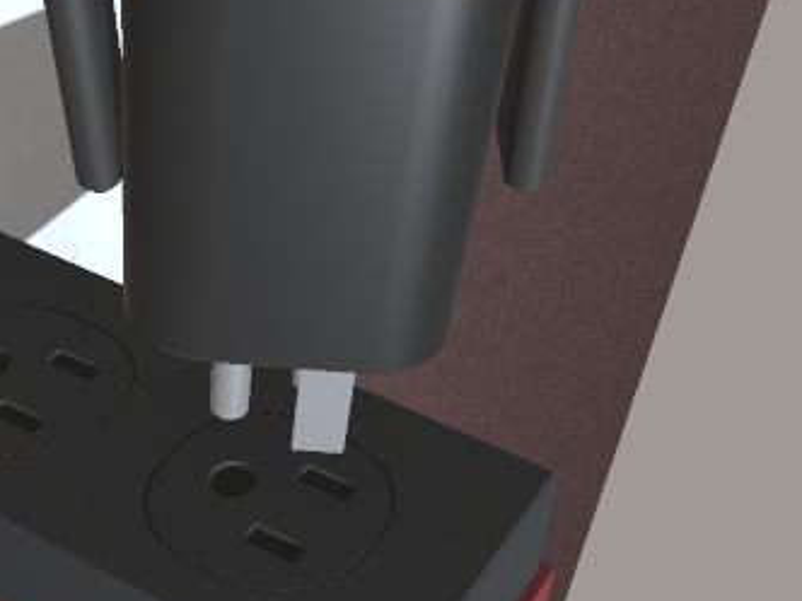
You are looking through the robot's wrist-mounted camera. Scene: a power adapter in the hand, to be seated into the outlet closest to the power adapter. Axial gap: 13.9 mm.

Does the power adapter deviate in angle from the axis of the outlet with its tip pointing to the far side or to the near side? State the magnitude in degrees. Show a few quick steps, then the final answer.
If it were straight, the power adapter would be seen about 46° from end-on
It's seen about 51° from end-on
Its back end leans 51 - 46 = 5° to the far side, so its tip points to the near side
Answer: 5° to the near side
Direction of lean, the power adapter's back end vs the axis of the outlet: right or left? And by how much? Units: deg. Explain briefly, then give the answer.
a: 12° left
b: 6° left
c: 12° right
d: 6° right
Tip at (275, 413)
50 mm back along its center line: (316, 15)
If it were straight, that would be at (268, 34)
The difference has a component of 49.6 px right
At about 10.36 px/mm, that's 49.6 / 10.36 = 4.8 mm
Its back end leans asin(4.8 / 50) = 6° that way, so its tip points left
Answer: d
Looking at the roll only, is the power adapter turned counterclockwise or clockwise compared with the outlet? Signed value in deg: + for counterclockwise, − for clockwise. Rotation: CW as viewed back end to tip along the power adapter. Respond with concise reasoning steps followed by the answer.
Across its tip, its midline runs from (210, 408) to (340, 418)
Matched to the outlet, that would run from (222, 387) to (331, 440)
So it's rolled about 33° counterclockwise
Answer: 33
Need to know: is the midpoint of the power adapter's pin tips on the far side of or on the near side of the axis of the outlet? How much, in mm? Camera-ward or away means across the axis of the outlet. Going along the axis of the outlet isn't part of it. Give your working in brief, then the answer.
Tip at (275, 413), outlet at (269, 496)
Gap along the axis ≈ 13.9 mm
Pushed straight in, it lands at (277, 488)
Its miss has a component of 7.9 px to the far side
Scale that way ≈ 5.53 px/mm
Offset = 7.9 / 5.53 = 1.4 mm
Answer: 1.4 mm to the far side
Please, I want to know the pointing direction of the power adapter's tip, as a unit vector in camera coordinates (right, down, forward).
[-0.10, 0.69, 0.71]
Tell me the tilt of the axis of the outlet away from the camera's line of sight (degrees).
42
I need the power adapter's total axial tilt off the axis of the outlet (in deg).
7
